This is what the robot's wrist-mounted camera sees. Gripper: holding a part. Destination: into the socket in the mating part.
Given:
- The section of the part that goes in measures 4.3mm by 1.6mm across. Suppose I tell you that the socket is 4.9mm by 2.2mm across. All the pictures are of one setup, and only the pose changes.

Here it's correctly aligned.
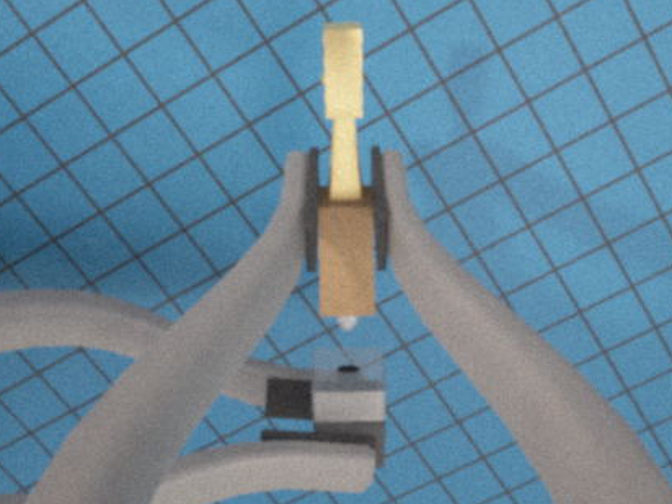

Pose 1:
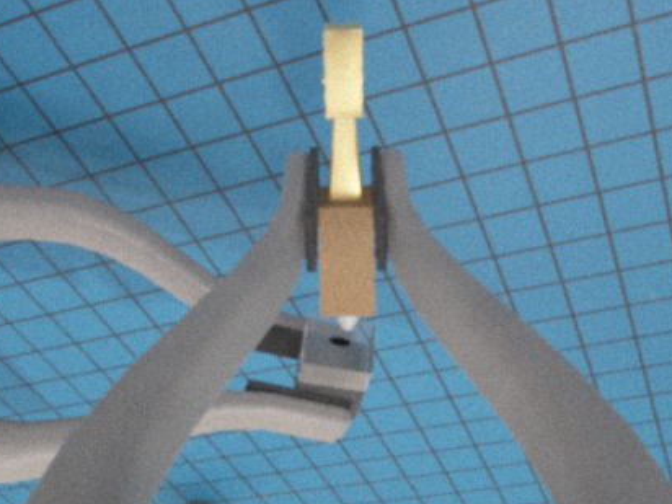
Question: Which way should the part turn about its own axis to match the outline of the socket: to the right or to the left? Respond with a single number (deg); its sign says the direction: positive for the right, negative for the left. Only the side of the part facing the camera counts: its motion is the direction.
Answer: -3

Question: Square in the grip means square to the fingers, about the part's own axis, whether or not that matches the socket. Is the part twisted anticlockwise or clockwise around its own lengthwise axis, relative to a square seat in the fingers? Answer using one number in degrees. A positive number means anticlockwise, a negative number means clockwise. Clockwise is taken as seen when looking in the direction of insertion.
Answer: 0

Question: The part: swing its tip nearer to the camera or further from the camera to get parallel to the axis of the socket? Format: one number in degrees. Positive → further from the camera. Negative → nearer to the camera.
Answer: 15

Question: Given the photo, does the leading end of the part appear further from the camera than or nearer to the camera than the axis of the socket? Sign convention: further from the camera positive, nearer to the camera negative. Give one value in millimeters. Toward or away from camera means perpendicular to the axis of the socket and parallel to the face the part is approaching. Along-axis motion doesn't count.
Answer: -2.9

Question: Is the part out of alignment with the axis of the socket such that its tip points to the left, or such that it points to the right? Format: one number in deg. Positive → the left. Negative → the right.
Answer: -14
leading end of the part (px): (347, 329)
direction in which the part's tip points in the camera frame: [0.02, 0.92, 0.40]

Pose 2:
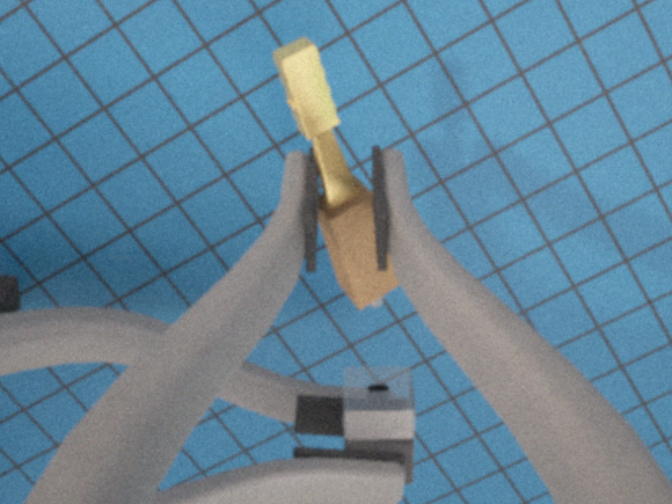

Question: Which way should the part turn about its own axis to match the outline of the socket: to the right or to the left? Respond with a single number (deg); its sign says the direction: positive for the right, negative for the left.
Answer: -28

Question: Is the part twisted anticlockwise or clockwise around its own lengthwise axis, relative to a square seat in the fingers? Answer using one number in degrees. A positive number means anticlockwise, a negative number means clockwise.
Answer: 29

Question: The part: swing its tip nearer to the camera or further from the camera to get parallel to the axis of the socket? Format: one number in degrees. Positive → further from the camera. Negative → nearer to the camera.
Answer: -11

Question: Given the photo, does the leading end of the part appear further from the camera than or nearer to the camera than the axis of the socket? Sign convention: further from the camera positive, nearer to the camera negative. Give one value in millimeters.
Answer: 5.0

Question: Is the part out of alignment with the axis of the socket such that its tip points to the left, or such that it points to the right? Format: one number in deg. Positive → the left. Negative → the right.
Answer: -13
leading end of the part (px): (378, 305)
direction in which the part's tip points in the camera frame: [0.24, 0.80, 0.54]

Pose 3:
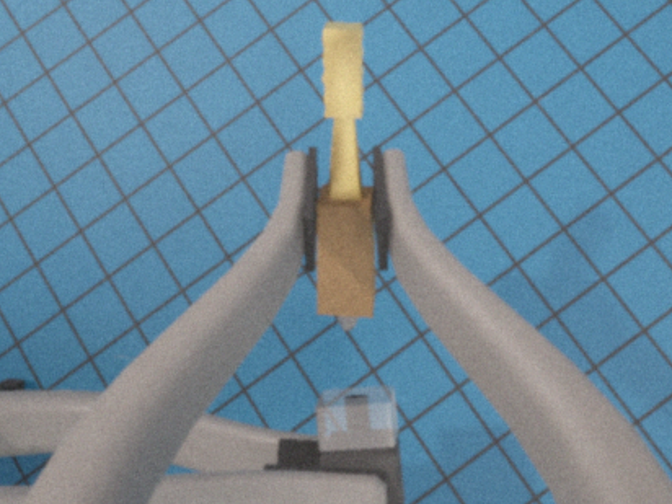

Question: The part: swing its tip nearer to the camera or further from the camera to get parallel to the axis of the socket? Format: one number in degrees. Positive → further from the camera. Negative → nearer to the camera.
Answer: -31

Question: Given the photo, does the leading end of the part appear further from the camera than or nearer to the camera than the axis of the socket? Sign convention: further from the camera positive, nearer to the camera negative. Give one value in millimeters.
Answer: -1.1

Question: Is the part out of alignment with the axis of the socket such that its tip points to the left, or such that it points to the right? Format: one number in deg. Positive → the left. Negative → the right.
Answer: 3
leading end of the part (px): (347, 329)
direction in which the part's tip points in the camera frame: [0.02, 0.92, 0.40]

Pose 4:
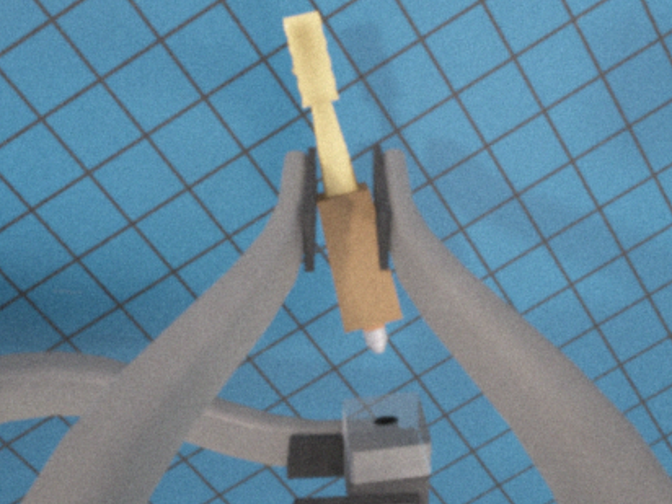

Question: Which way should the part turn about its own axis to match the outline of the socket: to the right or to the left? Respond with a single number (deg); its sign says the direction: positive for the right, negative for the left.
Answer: 1

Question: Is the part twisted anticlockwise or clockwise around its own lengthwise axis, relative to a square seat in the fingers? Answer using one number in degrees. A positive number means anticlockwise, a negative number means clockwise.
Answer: 4

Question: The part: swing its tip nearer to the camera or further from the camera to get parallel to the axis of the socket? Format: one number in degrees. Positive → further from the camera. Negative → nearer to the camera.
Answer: 17

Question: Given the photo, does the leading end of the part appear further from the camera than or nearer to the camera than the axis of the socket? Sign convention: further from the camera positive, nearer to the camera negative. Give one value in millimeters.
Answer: 5.2

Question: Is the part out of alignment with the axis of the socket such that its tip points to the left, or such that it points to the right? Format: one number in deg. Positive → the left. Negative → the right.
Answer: -13
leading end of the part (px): (379, 351)
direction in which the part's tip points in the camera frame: [0.23, 0.97, 0.09]

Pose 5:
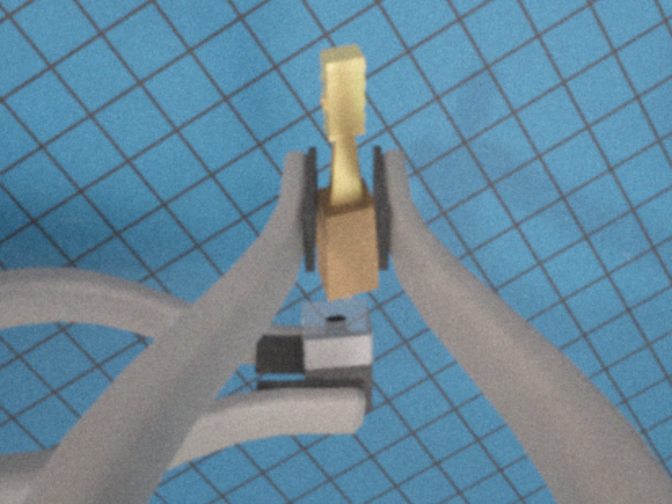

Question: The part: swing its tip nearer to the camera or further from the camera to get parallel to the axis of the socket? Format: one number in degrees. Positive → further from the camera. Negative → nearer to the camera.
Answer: -15

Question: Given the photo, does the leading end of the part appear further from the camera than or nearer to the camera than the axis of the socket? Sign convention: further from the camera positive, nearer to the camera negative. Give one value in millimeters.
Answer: -2.7

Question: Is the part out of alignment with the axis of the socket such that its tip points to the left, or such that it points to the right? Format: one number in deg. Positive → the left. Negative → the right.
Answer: 0
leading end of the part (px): (348, 298)
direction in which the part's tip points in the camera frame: [0.02, 0.78, 0.63]

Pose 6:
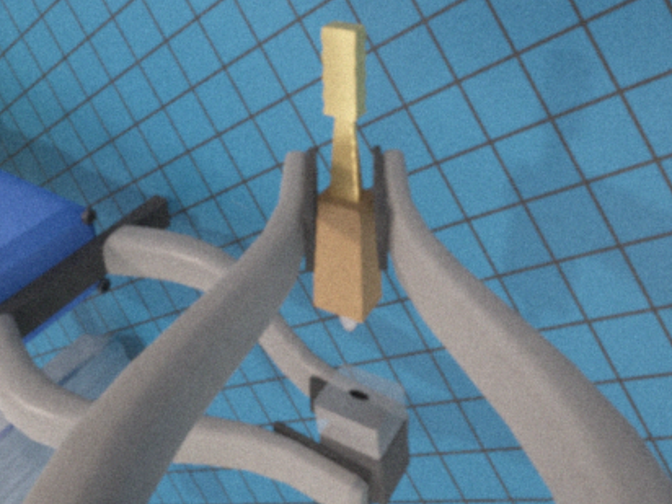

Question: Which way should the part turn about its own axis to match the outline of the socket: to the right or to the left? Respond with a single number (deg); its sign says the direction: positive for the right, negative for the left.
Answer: -2

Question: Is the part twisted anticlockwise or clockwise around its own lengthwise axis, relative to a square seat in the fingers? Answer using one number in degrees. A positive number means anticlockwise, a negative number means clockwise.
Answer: -29

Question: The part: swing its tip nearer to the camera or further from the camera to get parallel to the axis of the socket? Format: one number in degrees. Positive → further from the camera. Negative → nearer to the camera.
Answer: 0

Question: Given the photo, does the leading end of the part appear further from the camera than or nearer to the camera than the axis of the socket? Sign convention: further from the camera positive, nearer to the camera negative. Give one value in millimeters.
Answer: 5.0

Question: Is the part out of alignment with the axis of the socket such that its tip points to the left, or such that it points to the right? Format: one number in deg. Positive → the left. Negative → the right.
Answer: 5
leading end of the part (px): (348, 329)
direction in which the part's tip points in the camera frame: [0.02, 0.92, 0.40]

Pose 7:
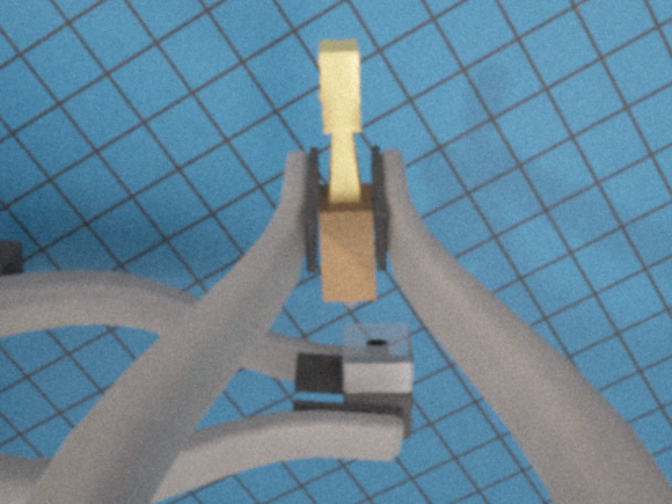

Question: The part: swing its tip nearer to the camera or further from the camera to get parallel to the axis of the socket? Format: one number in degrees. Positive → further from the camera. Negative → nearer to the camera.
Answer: -12

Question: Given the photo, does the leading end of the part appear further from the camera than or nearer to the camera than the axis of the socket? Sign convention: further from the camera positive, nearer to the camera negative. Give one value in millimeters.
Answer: -0.2

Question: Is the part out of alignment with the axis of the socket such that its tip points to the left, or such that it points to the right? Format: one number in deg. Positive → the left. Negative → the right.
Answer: -1
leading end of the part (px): (350, 306)
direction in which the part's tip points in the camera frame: [0.04, 0.82, 0.58]
